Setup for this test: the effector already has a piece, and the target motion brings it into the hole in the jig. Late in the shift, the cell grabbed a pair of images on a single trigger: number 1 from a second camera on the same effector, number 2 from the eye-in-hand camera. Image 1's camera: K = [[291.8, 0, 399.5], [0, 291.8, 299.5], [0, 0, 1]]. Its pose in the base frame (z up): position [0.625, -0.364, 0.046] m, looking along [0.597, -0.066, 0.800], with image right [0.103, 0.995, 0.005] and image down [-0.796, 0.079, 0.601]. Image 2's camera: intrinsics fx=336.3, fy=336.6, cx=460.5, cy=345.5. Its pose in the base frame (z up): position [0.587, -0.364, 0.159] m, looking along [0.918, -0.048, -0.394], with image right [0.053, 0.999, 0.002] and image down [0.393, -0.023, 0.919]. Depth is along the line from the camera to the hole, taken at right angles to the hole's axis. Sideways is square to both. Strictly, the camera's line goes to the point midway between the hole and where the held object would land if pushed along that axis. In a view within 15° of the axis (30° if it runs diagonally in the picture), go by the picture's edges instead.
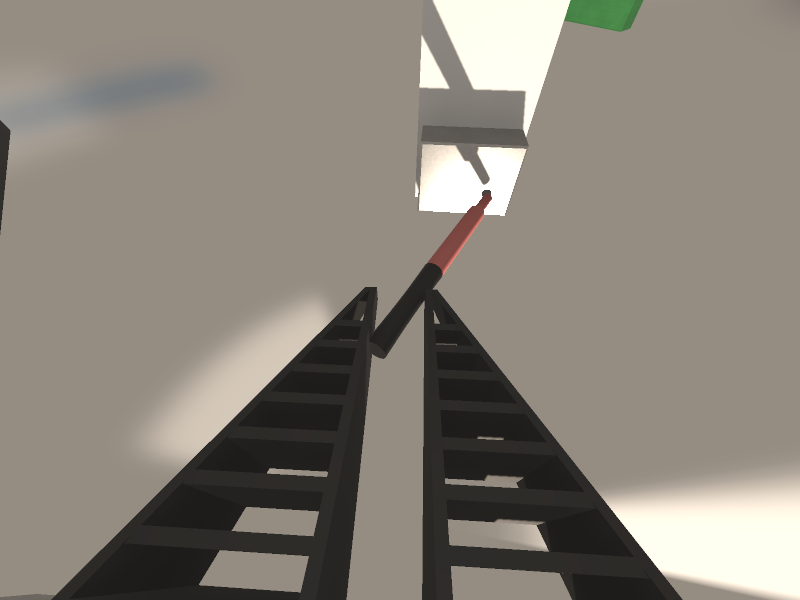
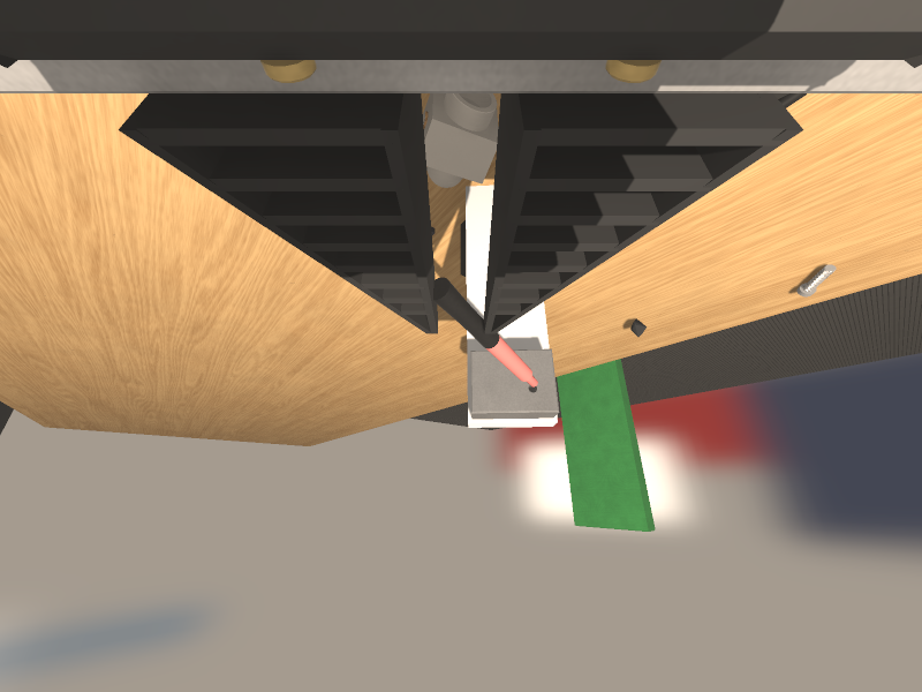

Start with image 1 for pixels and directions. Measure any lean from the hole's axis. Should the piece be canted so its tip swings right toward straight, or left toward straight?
Left

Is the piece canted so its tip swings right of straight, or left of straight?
Right

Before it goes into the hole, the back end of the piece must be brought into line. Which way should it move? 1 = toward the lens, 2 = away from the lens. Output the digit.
2

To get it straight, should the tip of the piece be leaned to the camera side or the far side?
Lean it 11° to the camera side.

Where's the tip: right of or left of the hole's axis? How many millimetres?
right, 0.3 mm
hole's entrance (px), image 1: x=486, y=193
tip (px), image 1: x=487, y=197
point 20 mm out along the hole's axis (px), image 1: x=490, y=224
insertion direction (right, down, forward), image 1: [0.10, -0.80, 0.60]
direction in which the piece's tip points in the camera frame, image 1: [0.51, -0.66, 0.54]
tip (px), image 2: x=533, y=382
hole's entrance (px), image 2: x=532, y=388
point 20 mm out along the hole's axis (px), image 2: x=540, y=374
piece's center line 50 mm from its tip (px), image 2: x=488, y=337
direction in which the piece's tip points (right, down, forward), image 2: [0.47, 0.38, 0.80]
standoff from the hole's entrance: 4.6 mm
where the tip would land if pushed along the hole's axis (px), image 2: x=532, y=385
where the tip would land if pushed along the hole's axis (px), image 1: x=486, y=191

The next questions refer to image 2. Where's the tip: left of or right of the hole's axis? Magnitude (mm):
left, 0.6 mm
